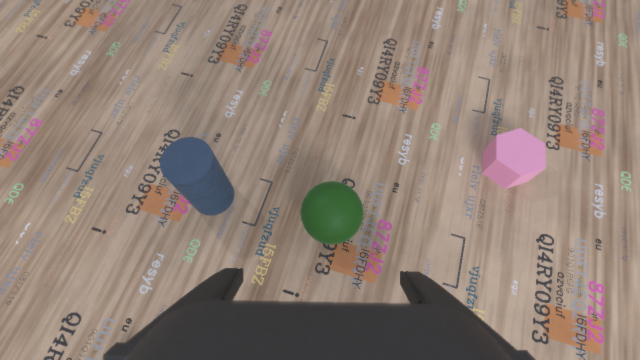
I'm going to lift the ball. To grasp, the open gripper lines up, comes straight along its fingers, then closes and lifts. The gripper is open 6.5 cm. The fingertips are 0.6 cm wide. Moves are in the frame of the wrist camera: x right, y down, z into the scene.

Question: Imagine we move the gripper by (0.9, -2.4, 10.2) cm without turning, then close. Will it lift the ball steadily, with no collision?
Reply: No.

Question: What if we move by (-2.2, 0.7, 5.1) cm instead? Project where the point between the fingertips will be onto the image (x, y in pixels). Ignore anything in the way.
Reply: (280, 263)

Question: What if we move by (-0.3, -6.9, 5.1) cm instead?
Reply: (316, 128)
